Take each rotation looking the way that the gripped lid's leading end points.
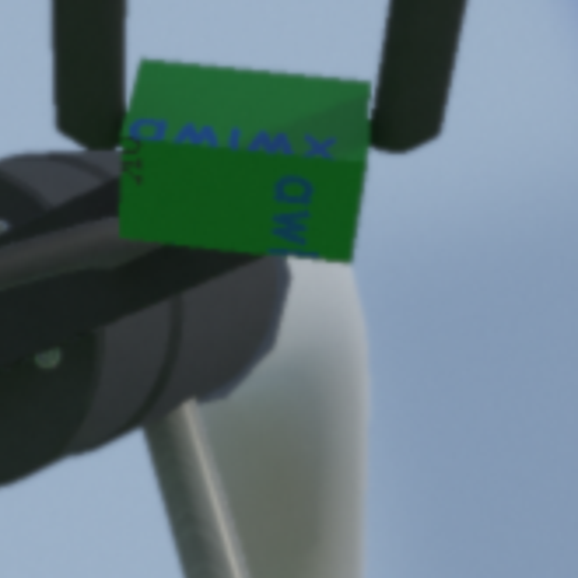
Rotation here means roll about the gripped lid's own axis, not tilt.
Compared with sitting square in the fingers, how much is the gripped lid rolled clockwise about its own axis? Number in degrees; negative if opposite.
8.8

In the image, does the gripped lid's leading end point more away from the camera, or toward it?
away
